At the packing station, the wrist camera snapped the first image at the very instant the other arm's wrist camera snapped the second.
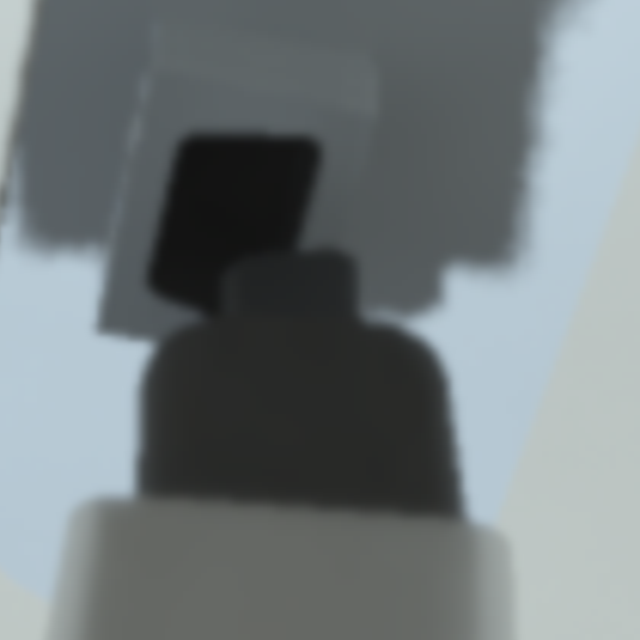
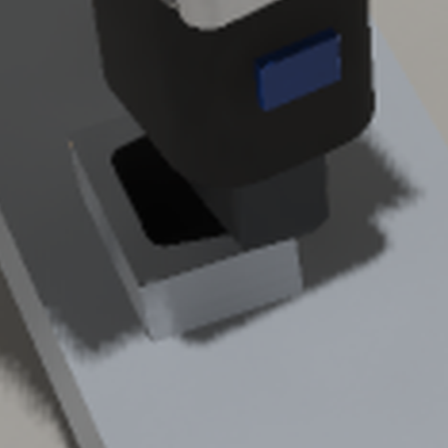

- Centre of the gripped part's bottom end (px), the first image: (284, 322)
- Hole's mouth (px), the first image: (230, 227)
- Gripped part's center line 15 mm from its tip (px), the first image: (291, 487)
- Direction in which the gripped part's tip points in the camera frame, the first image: [-0.08, -0.63, 0.77]
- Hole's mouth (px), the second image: (178, 184)
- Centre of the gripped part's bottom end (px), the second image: (251, 201)
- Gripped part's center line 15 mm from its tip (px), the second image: (236, 62)
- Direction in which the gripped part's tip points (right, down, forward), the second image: [-0.03, 0.60, 0.80]
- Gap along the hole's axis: 1.0 mm
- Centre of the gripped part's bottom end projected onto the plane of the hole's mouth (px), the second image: (253, 210)
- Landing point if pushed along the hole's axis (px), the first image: (284, 312)
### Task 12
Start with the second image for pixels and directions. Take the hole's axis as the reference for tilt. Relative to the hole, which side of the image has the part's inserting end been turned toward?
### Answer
Left
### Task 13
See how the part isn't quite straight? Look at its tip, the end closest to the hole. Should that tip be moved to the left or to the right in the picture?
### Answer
Right
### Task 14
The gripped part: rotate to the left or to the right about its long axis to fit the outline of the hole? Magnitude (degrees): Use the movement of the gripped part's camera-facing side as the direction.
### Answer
Left, 10°
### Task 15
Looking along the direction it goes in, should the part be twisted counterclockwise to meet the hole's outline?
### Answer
No.
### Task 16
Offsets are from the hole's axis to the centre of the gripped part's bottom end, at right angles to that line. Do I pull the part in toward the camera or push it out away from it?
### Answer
Push it out away from the camera, 4.3 mm.
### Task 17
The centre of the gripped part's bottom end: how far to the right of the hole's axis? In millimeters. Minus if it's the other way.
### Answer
5.5
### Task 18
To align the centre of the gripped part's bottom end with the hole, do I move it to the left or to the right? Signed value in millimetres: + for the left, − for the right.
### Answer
5.5
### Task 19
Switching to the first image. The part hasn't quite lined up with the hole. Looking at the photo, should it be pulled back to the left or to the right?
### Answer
It should be pulled back to the left.
